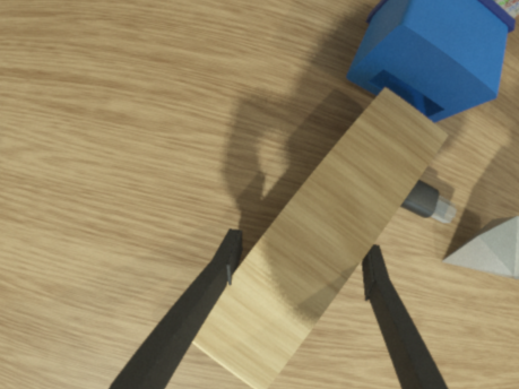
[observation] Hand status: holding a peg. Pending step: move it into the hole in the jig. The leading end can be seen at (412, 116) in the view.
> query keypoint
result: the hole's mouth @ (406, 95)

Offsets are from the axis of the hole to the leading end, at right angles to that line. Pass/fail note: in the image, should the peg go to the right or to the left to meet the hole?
To the left

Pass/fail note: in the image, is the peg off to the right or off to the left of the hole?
Off to the right

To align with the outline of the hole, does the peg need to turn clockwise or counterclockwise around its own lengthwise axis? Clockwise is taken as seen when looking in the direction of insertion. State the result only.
Clockwise

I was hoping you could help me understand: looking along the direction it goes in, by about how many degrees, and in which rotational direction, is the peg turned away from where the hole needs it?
16° counterclockwise

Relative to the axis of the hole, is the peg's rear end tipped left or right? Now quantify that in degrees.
Left, 15°

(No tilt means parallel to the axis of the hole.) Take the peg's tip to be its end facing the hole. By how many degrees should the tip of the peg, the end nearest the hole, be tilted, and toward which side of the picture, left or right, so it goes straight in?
15° to the left

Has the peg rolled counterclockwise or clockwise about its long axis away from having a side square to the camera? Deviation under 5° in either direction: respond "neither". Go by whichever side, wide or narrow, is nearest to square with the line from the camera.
neither

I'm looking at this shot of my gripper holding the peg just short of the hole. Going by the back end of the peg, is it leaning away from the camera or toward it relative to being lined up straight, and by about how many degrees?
Toward the camera, 7°

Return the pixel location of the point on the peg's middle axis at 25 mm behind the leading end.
(386, 150)

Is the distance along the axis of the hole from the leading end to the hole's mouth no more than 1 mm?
No

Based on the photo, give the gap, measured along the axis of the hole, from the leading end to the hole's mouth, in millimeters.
12 mm

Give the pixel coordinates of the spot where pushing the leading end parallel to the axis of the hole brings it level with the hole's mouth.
(418, 99)

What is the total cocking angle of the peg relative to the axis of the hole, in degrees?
17°
